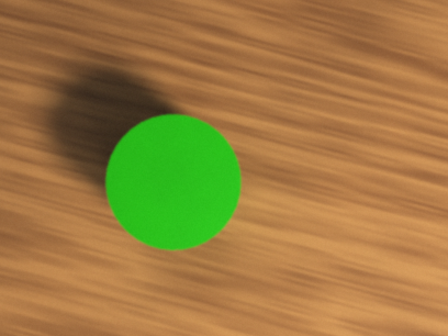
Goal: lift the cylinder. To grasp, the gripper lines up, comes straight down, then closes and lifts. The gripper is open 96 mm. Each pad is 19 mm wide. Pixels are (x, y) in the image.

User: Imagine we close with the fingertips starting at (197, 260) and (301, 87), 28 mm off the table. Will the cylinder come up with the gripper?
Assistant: No
